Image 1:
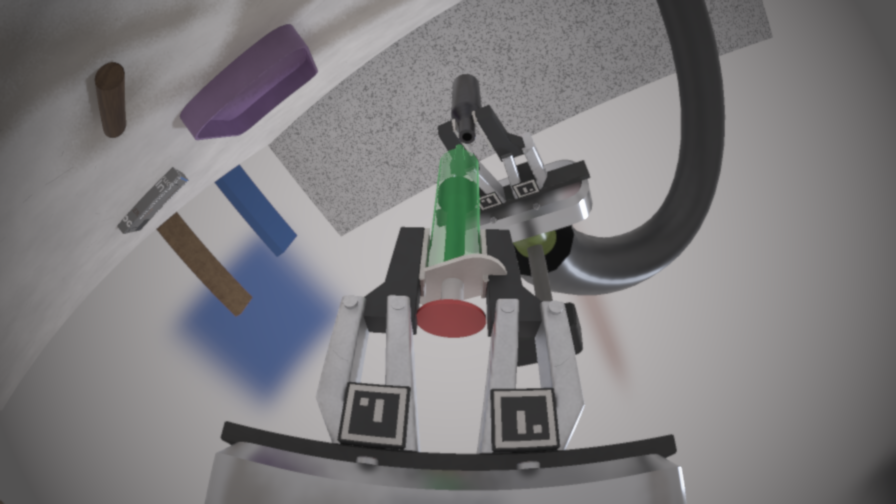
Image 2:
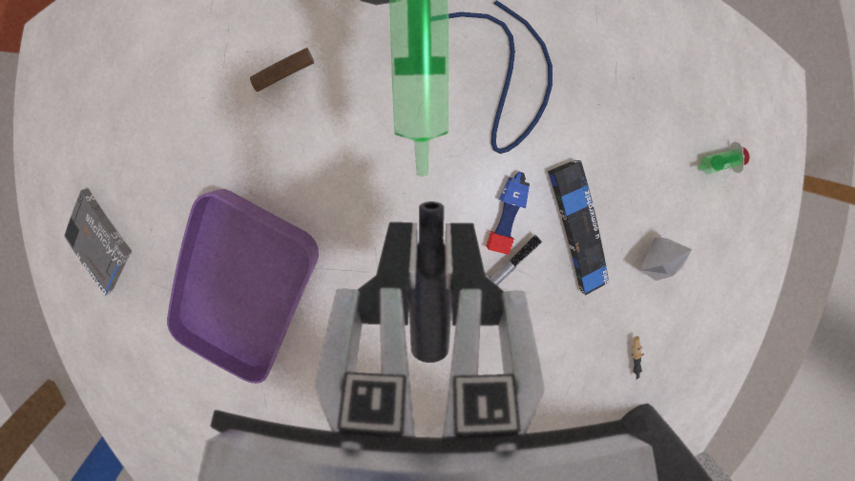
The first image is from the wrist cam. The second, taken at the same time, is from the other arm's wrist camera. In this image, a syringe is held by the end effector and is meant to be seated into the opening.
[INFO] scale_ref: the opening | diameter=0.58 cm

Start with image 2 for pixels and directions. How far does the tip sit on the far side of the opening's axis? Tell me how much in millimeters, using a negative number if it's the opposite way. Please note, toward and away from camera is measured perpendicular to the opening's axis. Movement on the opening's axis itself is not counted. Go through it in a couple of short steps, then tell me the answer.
Image 2: tip at (422, 174), opening at (431, 205)
Image 1: tip at (459, 147), opening at (467, 136)
Let g be the gap along the axis, d the offset away from image 2's camera, and s the offset to the right in image 2
s ≈ -3.5 mm
In image 2 it looks 11.5 mm out along the axis: 0.92 g + 0.4 d + 0.01 s = 11.5
In image 1 it looks 5.7 mm out along the axis: 0.5 g - 0.79 d - 0.37 s = 5.7
Solving: g = 11.7 mm, d = 1.9 mm
=> 1.9

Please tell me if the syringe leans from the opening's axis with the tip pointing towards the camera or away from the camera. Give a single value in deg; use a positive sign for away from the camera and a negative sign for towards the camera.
0

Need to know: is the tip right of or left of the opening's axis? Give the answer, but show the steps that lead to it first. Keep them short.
Tip at (422, 174), opening at (431, 205)
Gap along the axis ≈ 11.8 mm
Pushed straight in, it lands at (422, 203)
Its miss has a component of 9.2 px left
Scale that way ≈ 2.64 px/mm
Offset = 9.2 / 2.64 = 3.5 mm
=> left

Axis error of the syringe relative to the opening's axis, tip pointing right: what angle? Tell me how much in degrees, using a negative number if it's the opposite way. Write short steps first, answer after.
Tip at (422, 174)
50 mm back along its center line: (419, 35)
If it were straight, that would be at (422, 35)
The difference has a component of 3.1 px left
At about 3.03 px/mm, that's 3.1 / 3.03 = 1.0 mm
Its back end leans asin(1.0 / 50) = 1° that way, so its tip points right
=> 1
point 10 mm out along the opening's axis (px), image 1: (467, 146)
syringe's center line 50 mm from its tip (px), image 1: (456, 212)
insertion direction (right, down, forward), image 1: [0.03, -0.76, 0.65]
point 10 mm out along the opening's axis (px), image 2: (431, 180)
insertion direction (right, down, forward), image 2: [-0.01, 0.86, 0.51]
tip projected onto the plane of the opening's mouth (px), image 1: (460, 136)

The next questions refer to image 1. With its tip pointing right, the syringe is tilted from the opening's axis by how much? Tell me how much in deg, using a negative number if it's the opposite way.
1

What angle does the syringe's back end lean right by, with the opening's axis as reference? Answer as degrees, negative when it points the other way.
-1
